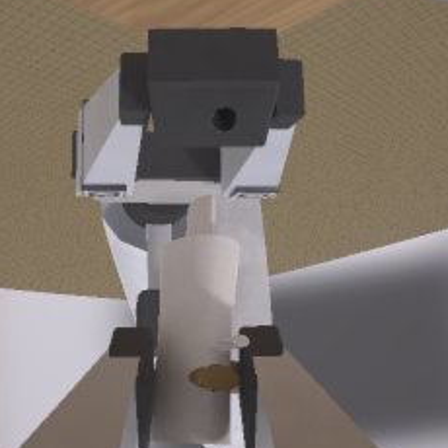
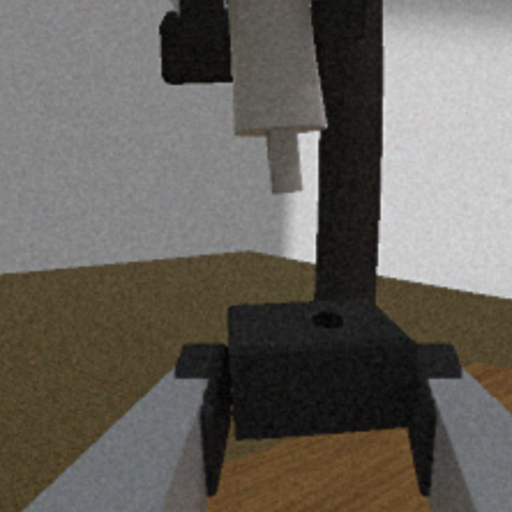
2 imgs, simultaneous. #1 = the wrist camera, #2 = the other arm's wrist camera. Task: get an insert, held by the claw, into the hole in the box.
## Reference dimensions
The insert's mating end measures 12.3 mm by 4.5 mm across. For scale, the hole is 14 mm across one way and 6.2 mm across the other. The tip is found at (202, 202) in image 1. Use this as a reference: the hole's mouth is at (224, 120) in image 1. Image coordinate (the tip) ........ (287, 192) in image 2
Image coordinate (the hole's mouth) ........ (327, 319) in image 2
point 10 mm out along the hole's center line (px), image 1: (225, 156)
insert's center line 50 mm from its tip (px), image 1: (188, 420)
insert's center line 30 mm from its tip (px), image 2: (272, 36)
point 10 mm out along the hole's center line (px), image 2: (325, 266)
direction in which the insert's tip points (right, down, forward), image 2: [0.10, 0.99, 0.04]
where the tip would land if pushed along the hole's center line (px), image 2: (291, 315)
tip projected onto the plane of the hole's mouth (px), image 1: (200, 112)
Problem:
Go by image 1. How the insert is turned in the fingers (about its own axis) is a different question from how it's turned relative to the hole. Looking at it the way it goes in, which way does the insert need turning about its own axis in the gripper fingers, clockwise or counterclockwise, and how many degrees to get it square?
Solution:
25.5° counterclockwise
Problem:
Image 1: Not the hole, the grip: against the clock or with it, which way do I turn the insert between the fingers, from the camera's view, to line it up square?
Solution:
against
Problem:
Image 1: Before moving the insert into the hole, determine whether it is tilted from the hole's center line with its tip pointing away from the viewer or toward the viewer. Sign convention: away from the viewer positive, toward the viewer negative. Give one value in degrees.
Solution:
+3.0
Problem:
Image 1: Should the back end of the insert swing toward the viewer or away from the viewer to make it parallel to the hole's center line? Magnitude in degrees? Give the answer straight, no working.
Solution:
away, 3.0°
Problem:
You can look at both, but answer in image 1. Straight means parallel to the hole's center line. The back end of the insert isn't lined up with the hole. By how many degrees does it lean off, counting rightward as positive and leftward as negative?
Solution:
-3.7°
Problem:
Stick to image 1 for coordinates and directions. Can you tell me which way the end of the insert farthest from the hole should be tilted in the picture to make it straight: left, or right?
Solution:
Right
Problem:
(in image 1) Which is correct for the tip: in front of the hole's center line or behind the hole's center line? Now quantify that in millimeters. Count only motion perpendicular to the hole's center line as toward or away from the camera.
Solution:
in front, 4.8 mm
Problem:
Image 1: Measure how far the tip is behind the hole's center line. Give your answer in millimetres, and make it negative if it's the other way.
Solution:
-4.8
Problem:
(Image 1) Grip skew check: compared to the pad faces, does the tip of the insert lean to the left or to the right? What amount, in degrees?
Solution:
right, 3.8°
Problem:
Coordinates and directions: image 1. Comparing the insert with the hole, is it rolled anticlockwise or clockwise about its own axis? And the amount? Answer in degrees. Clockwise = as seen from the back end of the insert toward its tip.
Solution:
clockwise, 25.5°
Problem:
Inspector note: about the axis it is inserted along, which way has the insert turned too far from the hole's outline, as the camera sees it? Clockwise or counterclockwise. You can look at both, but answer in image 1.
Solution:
clockwise
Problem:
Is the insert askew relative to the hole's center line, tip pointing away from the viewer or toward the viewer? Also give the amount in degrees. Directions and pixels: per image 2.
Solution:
toward, 2.4°
